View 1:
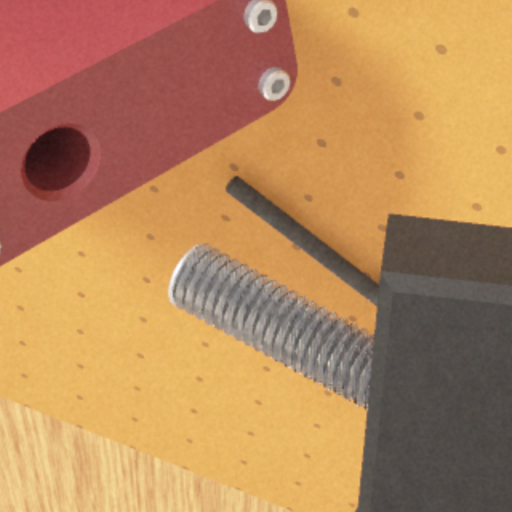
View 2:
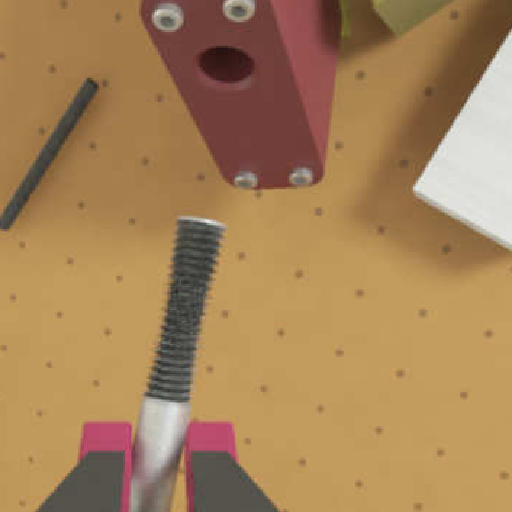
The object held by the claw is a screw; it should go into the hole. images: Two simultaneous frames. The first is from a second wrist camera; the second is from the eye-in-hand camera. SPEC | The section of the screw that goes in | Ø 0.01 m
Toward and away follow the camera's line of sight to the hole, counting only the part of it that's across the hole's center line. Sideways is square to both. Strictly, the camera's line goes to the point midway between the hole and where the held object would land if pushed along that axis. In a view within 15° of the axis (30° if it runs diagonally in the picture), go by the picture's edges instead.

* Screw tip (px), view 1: (188, 273)
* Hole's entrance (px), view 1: (61, 163)
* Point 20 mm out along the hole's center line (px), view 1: (134, 229)
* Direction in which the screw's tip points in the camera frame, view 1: [-0.87, -0.46, 0.19]
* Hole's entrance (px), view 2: (225, 69)
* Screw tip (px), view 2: (202, 221)
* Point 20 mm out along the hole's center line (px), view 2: (211, 160)
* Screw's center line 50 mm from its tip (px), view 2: (151, 479)
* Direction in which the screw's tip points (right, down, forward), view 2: [0.19, -0.97, -0.12]
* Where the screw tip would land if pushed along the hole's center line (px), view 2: (225, 72)
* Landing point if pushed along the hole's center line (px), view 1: (67, 162)
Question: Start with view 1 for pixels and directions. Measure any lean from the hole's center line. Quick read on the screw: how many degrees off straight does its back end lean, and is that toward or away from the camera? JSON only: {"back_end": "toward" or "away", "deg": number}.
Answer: {"back_end": "away", "deg": 16.2}
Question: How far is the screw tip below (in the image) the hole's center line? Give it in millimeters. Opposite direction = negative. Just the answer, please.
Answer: -0.7
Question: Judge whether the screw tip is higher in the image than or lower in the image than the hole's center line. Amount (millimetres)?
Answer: Higher, 0.7 mm
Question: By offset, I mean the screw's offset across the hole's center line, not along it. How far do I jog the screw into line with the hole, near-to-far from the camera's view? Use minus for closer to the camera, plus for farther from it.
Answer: -0.7 mm
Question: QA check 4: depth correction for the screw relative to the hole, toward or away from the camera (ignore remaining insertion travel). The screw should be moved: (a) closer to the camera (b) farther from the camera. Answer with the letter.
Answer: a
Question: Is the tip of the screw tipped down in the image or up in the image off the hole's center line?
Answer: Down
